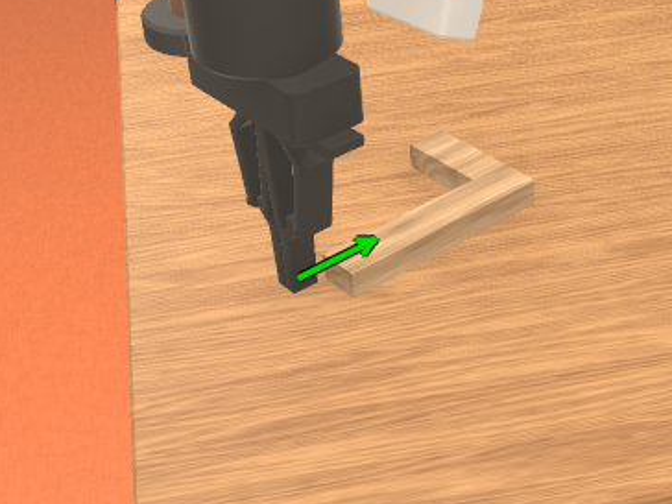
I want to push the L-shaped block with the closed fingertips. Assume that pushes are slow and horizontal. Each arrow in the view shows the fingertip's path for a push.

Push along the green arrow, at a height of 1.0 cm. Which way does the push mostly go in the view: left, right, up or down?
right

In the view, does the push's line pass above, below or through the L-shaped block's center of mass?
Through it

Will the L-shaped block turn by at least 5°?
No.
